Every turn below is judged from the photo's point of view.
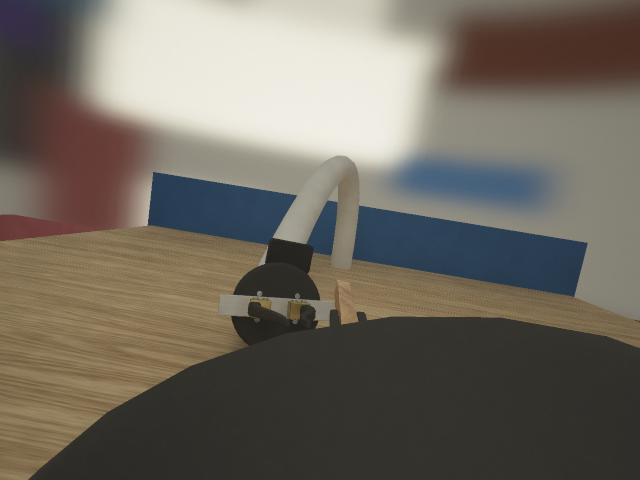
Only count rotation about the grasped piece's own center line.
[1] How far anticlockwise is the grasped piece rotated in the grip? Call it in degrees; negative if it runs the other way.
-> -9
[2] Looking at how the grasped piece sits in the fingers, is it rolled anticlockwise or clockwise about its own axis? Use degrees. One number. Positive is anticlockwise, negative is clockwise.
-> -9
